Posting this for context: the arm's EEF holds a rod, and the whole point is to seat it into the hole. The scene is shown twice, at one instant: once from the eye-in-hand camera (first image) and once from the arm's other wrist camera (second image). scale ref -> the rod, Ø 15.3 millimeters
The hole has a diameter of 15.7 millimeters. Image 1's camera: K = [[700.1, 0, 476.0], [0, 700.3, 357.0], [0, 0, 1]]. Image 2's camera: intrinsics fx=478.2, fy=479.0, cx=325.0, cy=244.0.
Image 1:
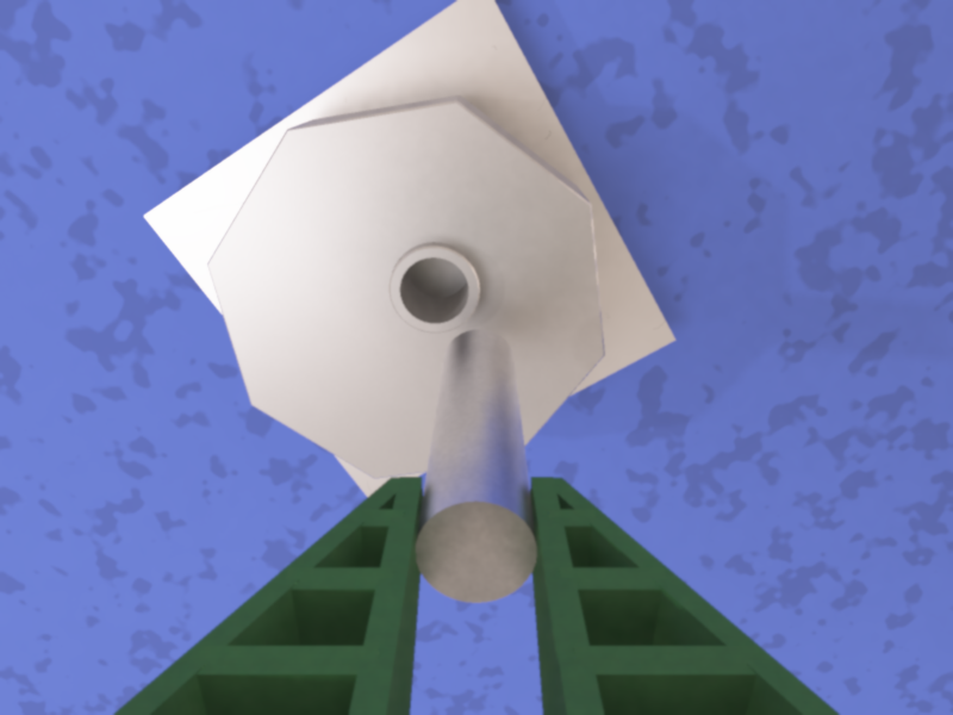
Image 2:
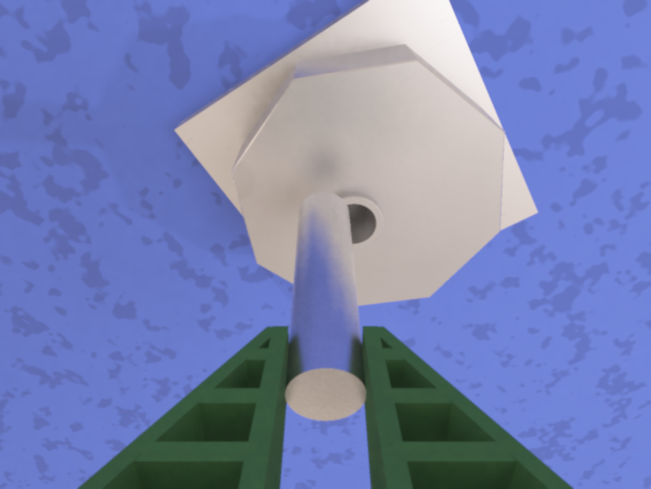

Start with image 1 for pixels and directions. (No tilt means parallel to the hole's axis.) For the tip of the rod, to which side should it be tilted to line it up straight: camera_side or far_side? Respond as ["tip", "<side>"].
["tip", "camera_side"]
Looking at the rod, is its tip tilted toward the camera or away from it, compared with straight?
away
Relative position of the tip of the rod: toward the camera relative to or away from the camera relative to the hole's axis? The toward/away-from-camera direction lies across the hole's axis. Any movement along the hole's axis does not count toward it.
away
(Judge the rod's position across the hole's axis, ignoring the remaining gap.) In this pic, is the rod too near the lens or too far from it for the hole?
Too far
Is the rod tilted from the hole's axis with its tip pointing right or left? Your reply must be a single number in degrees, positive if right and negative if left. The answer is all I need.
1
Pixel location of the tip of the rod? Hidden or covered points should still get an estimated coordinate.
(478, 363)
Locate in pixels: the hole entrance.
(434, 291)
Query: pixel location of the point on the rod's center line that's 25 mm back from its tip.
(478, 412)
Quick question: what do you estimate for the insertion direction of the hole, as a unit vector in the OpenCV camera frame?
[0.00, -0.39, 0.92]
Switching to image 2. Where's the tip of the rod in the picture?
(323, 214)
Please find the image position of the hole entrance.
(353, 224)
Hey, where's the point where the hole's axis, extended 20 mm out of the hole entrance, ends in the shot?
(356, 256)
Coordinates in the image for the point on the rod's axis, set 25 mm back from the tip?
(324, 263)
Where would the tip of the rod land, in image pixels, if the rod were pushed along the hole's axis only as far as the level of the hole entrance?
(323, 193)
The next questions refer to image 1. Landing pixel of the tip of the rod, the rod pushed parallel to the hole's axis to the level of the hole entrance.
(478, 338)
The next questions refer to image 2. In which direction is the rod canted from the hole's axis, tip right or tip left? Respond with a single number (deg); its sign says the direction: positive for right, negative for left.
0
